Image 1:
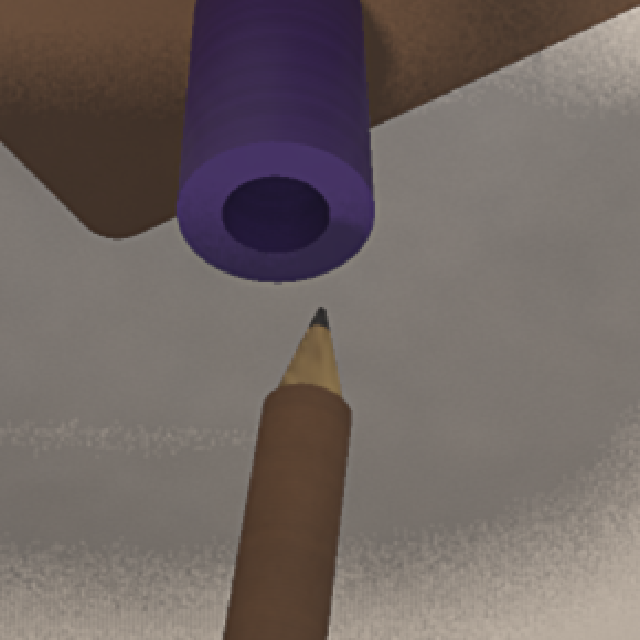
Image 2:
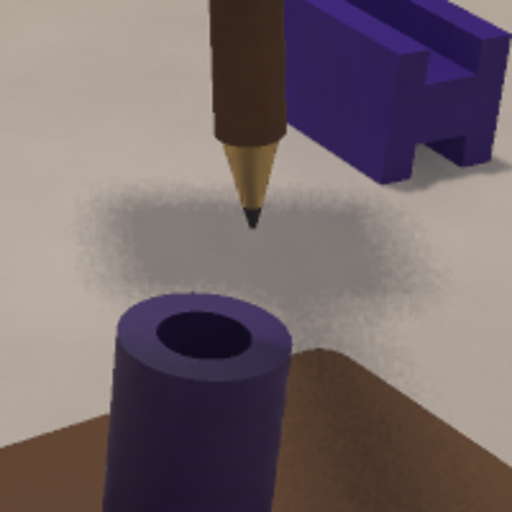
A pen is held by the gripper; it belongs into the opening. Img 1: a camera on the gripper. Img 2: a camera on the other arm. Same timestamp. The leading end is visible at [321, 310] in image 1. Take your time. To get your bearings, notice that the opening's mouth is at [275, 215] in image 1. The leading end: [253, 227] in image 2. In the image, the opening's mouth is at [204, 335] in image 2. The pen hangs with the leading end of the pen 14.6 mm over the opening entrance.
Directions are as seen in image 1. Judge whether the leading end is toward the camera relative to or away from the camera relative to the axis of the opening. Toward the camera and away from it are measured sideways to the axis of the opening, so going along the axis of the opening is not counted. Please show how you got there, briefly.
Image 1: leading end at [321, 310], opening at [275, 215]
Image 2: leading end at [253, 227], opening at [204, 335]
Let g be the gap along the axis, d the offset away from image 1's camera, and s the offset to the right in image 1
s ≈ 4.8 mm
In image 1 it looks 9.5 mm out along the axis: 0.71 g + 0.7 d - 0.01 s = 9.5
In image 2 it looks 13.7 mm out along the axis: 0.87 g - 0.49 d + 0.08 s = 13.7
Solving: g = 14.6 mm, d = -1.2 mm
Answer: toward

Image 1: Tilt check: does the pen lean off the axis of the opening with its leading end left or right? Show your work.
Leading end at [321, 310]
30 mm back along its center line: [283, 578]
If it were straight, that would be at [327, 582]
The difference has a component of 44.0 px left
At about 11.72 px/mm, that's 44.0 / 11.72 = 3.8 mm
Its tail end leans asin(3.8 / 30) = 7° that way, so its leading end points right
Answer: right
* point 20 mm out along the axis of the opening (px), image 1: [274, 360]
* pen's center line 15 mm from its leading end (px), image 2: [249, 115]
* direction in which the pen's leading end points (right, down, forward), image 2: [0.08, 0.88, 0.46]
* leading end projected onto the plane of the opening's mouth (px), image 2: [241, 331]
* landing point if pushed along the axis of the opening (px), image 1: [319, 207]
